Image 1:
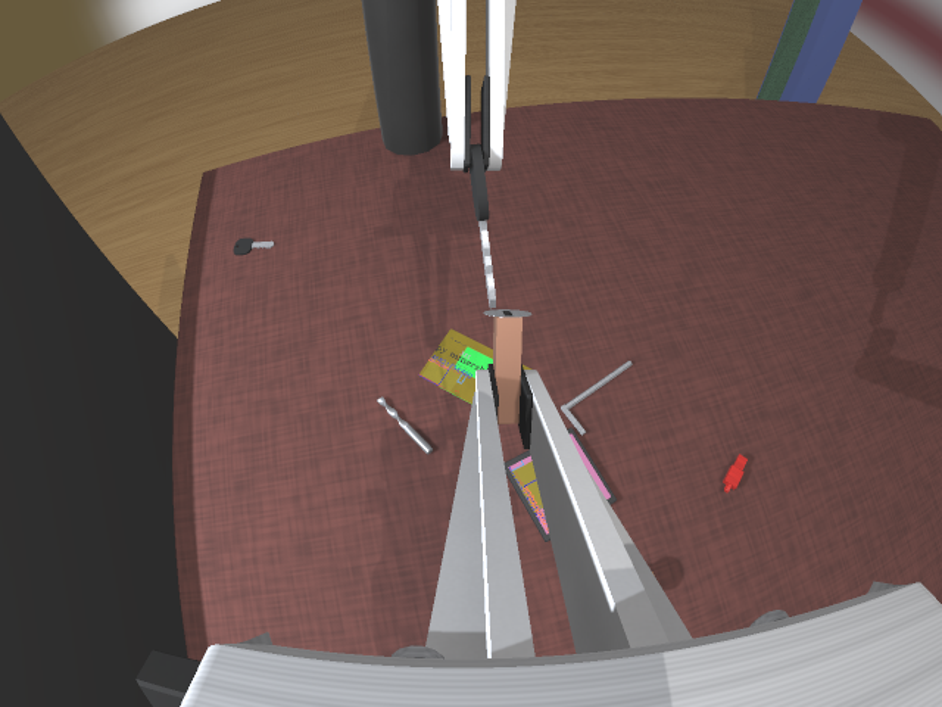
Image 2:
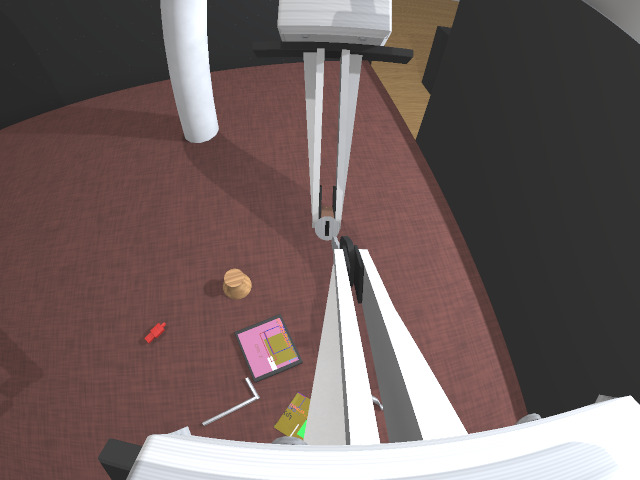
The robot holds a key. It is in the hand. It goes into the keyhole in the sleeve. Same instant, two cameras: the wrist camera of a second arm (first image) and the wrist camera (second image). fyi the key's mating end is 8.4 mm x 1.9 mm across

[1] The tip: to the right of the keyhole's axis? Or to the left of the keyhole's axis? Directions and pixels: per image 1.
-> left
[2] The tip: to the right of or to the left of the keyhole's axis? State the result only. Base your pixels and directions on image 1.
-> left
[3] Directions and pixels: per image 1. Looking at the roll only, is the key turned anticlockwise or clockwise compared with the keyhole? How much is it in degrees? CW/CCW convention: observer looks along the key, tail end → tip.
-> 1.9 degrees anticlockwise
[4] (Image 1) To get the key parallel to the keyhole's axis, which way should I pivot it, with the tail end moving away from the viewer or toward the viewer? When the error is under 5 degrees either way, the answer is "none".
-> none
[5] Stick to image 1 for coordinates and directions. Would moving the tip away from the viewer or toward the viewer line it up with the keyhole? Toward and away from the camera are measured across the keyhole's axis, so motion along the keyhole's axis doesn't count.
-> toward
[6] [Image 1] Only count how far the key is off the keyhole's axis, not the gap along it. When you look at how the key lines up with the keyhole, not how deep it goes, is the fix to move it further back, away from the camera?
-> No
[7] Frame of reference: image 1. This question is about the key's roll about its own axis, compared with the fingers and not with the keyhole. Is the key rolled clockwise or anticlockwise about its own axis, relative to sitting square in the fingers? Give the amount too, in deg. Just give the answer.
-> 0.1 degrees anticlockwise
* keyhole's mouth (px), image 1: [507, 313]
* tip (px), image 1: [492, 307]
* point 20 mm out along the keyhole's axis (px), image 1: [508, 245]
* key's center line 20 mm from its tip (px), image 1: [485, 242]
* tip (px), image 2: [333, 241]
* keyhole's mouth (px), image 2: [327, 228]
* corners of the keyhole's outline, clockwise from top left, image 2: [325, 220], [329, 221], [328, 235], [324, 235]
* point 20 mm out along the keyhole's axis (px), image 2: [327, 237]
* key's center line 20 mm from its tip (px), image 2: [339, 251]
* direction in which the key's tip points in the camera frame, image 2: [-0.13, -0.25, 0.96]
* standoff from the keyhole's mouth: 0.07 cm
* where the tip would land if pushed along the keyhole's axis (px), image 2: [333, 241]
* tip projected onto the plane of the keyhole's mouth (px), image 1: [492, 309]
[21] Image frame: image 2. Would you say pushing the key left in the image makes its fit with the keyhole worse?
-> No
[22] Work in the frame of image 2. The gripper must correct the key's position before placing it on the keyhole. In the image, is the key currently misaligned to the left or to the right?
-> To the right
